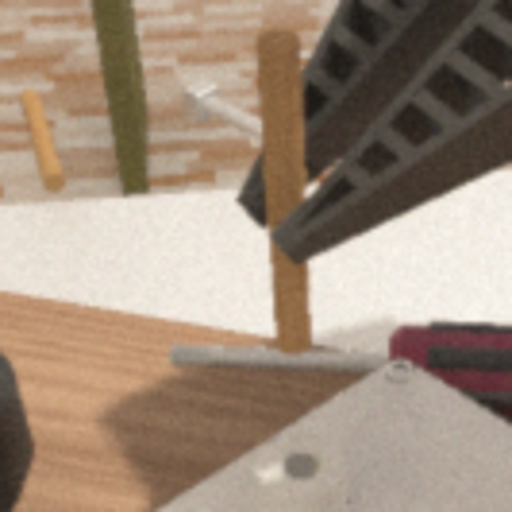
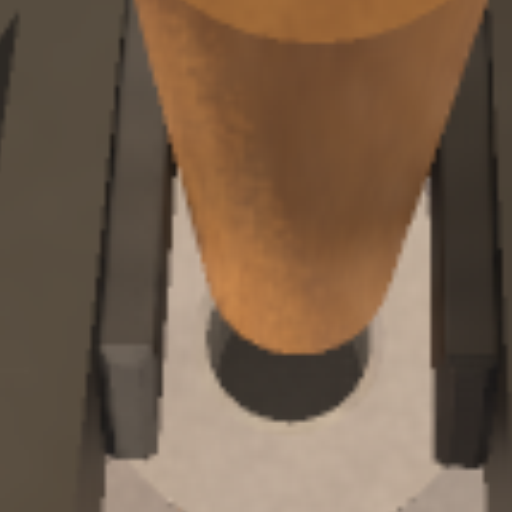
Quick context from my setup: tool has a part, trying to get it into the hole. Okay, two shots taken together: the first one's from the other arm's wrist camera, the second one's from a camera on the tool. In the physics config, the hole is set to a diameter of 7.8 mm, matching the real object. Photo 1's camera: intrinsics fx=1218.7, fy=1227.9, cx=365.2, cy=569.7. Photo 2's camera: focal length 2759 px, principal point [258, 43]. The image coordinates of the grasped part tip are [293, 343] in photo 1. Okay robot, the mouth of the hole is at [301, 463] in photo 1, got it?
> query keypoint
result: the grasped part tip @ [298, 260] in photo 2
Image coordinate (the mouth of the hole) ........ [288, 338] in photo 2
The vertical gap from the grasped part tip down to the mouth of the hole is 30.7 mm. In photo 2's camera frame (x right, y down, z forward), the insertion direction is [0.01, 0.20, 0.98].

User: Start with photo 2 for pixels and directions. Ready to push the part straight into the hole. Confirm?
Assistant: Yes. It's lined up and straight, so push it straight in.
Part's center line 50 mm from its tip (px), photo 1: [280, 88]
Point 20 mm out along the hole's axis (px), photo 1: [297, 388]
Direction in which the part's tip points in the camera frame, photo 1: [0.00, 0.67, 0.75]
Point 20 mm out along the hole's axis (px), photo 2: [288, 291]
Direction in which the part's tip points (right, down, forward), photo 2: [0.01, 0.19, 0.98]
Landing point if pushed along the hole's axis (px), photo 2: [297, 338]
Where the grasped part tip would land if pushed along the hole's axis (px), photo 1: [300, 462]
